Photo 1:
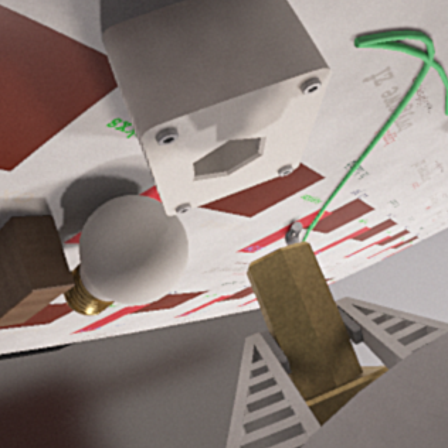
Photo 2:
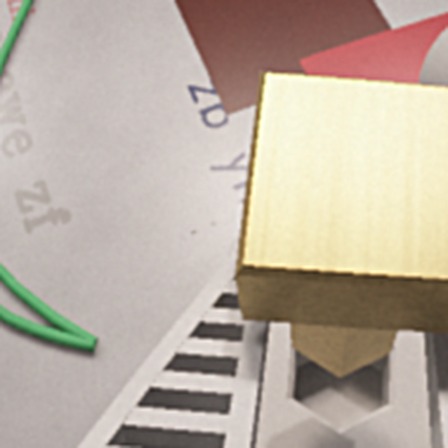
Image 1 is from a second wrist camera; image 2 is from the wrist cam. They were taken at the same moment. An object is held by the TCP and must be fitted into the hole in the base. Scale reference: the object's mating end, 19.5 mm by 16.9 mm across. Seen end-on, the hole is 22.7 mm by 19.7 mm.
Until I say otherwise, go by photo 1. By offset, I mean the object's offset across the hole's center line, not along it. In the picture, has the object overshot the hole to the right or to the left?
It has overshot to the right.
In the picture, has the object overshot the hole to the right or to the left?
It has overshot to the right.
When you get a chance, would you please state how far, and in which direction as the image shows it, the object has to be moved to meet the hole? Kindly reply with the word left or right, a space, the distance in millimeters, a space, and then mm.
left 1.3 mm
